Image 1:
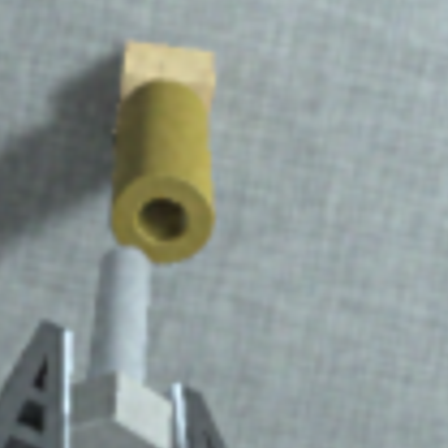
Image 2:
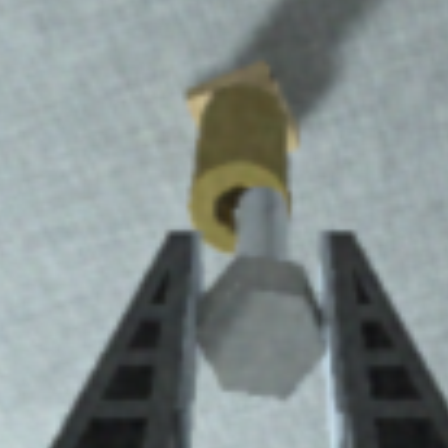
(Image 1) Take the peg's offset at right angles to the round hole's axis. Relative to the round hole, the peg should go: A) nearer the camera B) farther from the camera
A
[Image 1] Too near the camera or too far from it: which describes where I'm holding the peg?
Too far from it.
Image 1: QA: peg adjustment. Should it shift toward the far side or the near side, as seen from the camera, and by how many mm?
Near side, 2.7 mm
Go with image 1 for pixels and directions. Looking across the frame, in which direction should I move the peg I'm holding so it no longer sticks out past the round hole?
To the right.
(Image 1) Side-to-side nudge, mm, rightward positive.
6.2 mm
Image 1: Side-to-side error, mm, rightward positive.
-6.2 mm
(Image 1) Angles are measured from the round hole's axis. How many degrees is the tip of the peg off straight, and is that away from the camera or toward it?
3°, toward the camera
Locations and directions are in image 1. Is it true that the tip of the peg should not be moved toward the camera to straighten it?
Yes
